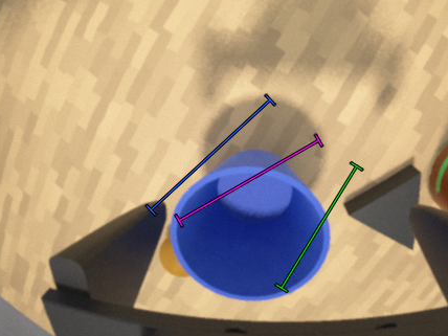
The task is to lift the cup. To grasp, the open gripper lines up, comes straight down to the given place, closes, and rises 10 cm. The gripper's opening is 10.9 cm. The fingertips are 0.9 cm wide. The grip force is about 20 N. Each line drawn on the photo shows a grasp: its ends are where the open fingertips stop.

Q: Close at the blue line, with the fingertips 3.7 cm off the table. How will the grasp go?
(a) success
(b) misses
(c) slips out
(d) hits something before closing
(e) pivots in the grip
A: c
